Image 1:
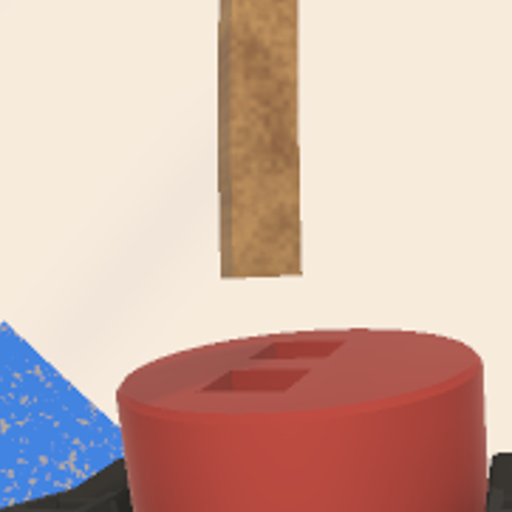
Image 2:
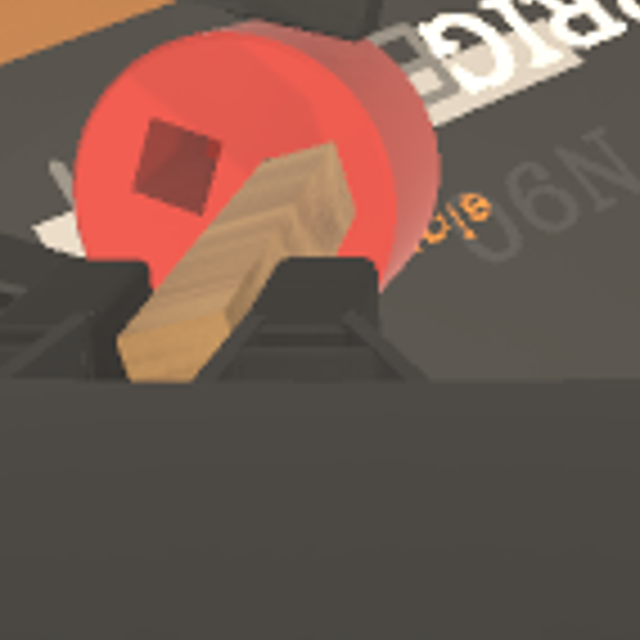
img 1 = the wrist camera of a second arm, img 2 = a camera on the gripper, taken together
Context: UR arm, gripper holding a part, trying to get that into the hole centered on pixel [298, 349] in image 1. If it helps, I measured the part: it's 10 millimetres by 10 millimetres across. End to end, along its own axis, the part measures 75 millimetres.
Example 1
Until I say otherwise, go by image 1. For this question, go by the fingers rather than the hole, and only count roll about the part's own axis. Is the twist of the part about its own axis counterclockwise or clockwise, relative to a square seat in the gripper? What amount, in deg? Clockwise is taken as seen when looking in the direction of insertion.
Counterclockwise, 15°

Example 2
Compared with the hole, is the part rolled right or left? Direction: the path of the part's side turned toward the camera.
Right

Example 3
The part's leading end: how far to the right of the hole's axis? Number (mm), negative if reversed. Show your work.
Tip at (260, 277), hole at (298, 349)
Gap along the axis ≈ 10.0 mm
Pushed straight in, it lands at (266, 344)
Its miss has a component of 32.2 px left
Scale that way ≈ 6.88 px/mm
Offset = 32.2 / 6.88 = 4.7 mm
Answer: -4.7

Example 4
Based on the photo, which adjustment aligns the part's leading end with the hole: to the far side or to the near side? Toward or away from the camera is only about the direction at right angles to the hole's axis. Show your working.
Image 1: tip at (260, 277), hole at (298, 349)
Image 2: tip at (309, 186), hole at (290, 207)
Let g be the gap along the axis, d the offset away from image 1's camera, and s the offset to the right in image 1
s ≈ -4.7 mm
In image 1 it looks 11.0 mm out along the axis: 0.98 g + 0.2 d = 11.0
In image 2 it looks -3.7 mm out along the axis: 0.33 g - 0.79 d + 0.51 s = -3.7
Solving: g = 10.0 mm, d = 5.8 mm
Answer: Near side

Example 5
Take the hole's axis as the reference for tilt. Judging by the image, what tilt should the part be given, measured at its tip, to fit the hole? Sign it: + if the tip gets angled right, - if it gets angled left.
3°

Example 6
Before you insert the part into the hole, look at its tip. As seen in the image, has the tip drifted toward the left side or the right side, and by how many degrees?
The left side, 3 degrees

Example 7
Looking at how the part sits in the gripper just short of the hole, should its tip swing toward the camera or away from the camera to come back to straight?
Its tip should swing 7° away from the camera.

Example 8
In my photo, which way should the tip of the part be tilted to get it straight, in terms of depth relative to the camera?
Away from the camera
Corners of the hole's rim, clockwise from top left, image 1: (247, 359), (274, 341), (347, 340), (325, 358)
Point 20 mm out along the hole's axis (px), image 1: (288, 208)
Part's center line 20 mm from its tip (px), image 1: (257, 140)
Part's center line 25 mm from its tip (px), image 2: (279, 233)
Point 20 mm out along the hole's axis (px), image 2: (247, 237)
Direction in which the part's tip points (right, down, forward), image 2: [0.02, -0.17, 0.98]
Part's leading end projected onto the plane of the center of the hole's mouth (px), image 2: (328, 174)

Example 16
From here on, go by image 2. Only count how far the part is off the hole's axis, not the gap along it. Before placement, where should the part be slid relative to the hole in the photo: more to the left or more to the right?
It should be slid more to the left.

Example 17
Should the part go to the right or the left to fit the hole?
It should go to the left.
